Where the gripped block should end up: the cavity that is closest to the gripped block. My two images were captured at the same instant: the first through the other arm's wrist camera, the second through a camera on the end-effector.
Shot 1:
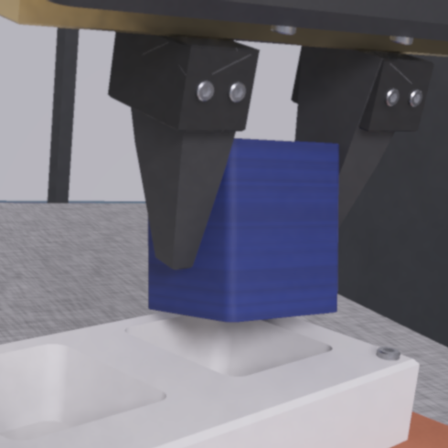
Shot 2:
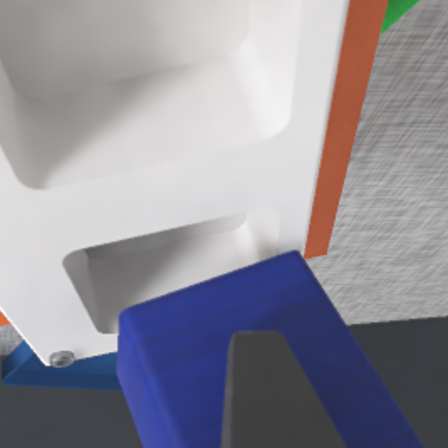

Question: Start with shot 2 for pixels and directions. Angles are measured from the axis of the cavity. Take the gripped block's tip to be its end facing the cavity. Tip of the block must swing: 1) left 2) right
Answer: 2

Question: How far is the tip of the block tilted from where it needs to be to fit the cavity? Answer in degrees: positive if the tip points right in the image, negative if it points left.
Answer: -11°

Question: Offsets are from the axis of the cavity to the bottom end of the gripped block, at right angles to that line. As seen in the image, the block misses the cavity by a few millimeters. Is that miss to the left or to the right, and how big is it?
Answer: To the right, 2 mm

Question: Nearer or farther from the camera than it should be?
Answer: farther

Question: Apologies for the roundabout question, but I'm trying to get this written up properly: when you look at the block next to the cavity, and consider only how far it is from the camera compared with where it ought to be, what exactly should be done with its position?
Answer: Move it closer to the camera

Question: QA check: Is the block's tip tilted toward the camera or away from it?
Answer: The tip is tilted 4° toward the camera.

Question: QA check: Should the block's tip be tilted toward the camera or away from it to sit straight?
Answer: The tip should be tilted 4° away from the camera.
